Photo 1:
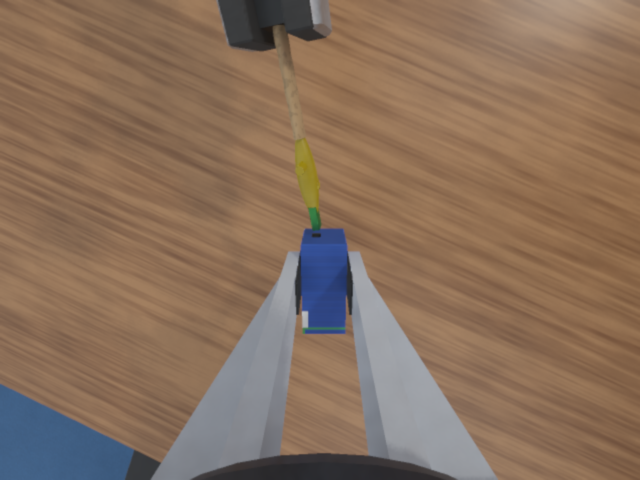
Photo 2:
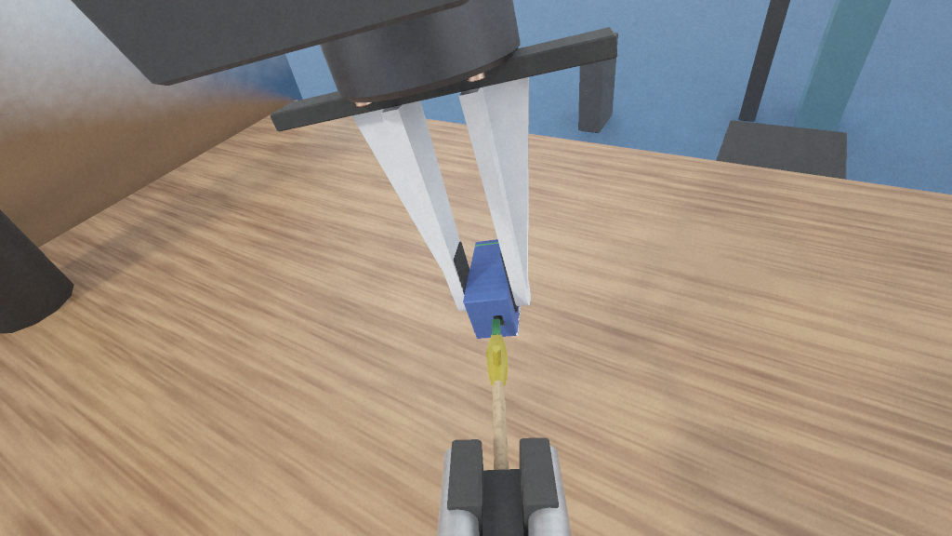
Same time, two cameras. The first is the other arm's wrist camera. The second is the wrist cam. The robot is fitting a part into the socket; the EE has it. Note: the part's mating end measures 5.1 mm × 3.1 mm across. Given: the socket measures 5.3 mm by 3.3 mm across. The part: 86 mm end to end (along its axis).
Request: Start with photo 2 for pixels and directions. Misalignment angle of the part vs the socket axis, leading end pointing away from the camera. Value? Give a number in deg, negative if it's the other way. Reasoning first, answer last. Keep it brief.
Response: Leading end at [496, 324]
50 mm back along its center line: [499, 427]
If it were straight, that would be at [480, 447]
The difference has a component of 17.9 px toward the camera
At about 1.77 px/mm, that's 17.9 / 1.77 = 10.1 mm
Its back end leans asin(10.1 / 50) = 12° that way, so its leading end points away from the camera
Answer: 12
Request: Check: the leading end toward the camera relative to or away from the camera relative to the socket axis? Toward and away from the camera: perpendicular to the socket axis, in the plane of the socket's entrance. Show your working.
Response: Photo 2: leading end at [496, 324], socket at [499, 320]
Photo 1: leading end at [317, 227], socket at [316, 235]
Let g be the gap along the axis, d the offset away from photo 2's camera, and s the offset to the right in photo 2
s ≈ -1.0 mm
In photo 2 it looks 1.4 mm out along the axis: 0.73 g + 0.68 d = 1.4
In photo 1 it looks 2.9 mm out along the axis: 0.95 g + 0.29 d + 0.1 s = 2.9
Solving: g = 3.8 mm, d = -2.0 mm
Answer: Toward
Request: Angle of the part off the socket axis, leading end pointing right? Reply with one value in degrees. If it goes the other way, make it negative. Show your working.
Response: Leading end at [496, 324]
50 mm back along its center line: [499, 427]
If it were straight, that would be at [480, 447]
The difference has a component of 16.8 px right
At about 3.41 px/mm, that's 16.8 / 3.41 = 4.9 mm
Its back end leans asin(4.9 / 50) = 6° that way, so its leading end points left
Answer: -6
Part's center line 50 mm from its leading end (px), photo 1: [291, 90]
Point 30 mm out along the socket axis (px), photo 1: [315, 159]
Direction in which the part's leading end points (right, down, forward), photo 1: [0.16, 0.89, 0.43]
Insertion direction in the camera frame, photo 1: [0.00, 0.96, 0.28]
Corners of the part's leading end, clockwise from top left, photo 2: [491, 318], [499, 318], [500, 329], [492, 329]
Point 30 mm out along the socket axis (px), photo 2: [491, 384]
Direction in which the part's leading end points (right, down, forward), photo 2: [0.01, -0.48, 0.88]
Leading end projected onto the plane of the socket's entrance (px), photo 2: [496, 317]
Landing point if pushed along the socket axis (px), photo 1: [317, 236]
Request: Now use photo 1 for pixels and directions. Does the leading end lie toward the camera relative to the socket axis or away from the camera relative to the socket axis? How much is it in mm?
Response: Toward, 2.0 mm
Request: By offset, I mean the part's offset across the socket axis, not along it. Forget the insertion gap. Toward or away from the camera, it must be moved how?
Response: Away from the camera
